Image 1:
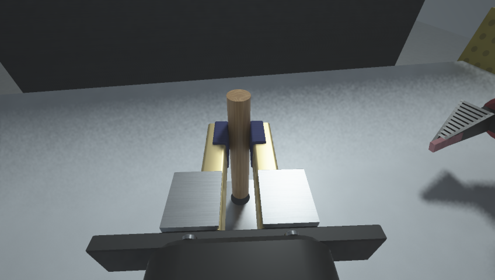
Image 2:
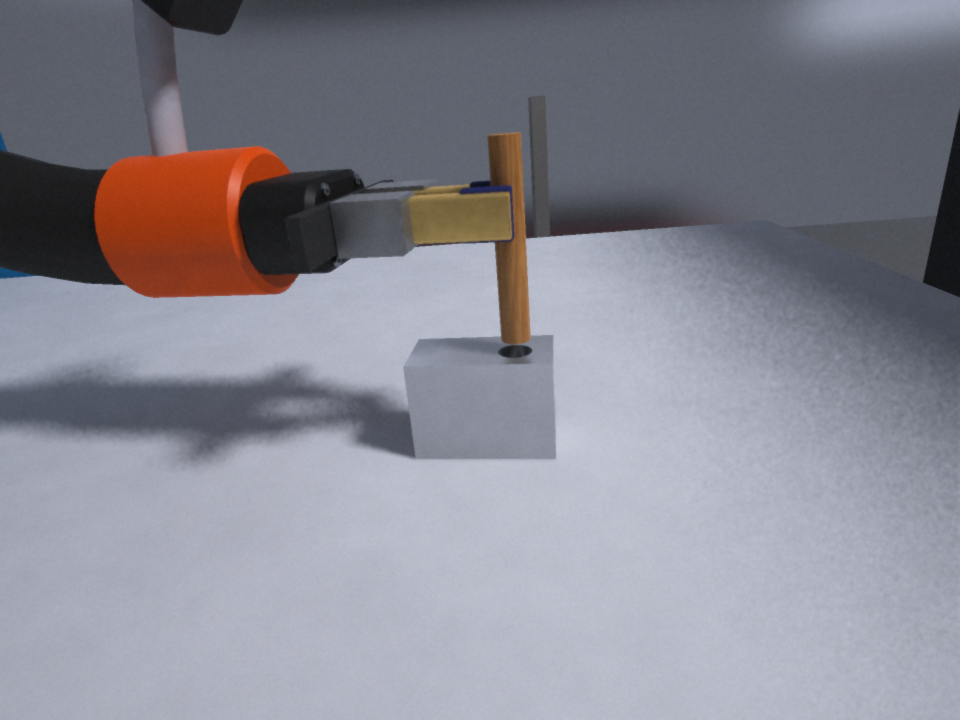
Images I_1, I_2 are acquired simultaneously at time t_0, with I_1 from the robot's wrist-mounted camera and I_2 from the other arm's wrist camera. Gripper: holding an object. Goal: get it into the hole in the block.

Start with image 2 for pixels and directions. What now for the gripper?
It's lined up and straight, so slide it straight in.
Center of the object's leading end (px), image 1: [240, 191]
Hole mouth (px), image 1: [240, 197]
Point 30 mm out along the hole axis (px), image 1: [239, 171]
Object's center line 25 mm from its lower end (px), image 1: [240, 170]
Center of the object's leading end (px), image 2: [515, 338]
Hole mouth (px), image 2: [515, 351]
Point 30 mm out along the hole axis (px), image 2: [511, 285]
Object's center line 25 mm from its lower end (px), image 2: [512, 283]
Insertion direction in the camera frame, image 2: [0.08, 0.92, 0.38]
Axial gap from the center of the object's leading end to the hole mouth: 5.9 mm
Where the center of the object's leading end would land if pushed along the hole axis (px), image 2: [516, 351]
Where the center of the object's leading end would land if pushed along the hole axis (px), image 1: [240, 196]
